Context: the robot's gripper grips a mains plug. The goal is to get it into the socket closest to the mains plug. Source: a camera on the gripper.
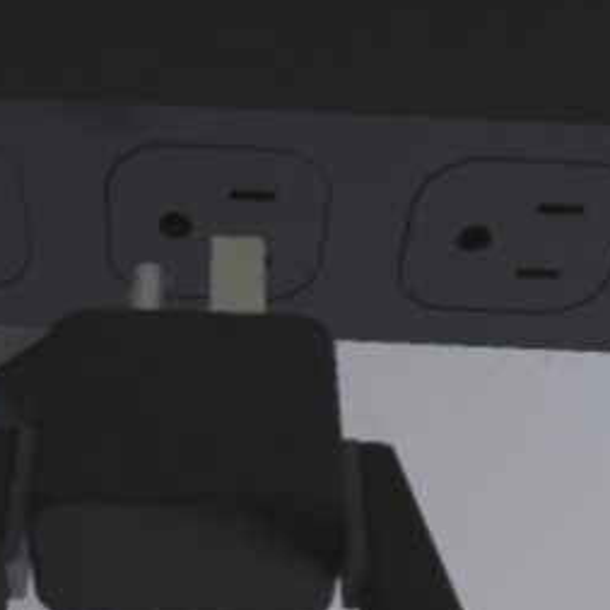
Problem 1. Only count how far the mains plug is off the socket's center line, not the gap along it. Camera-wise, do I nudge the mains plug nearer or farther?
farther
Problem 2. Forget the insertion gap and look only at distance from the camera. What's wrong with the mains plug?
Too close to the camera.
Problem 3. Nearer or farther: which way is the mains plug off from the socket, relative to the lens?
Nearer
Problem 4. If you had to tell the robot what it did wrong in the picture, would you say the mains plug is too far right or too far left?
I'd say it's too far left.
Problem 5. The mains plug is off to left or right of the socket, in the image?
Left
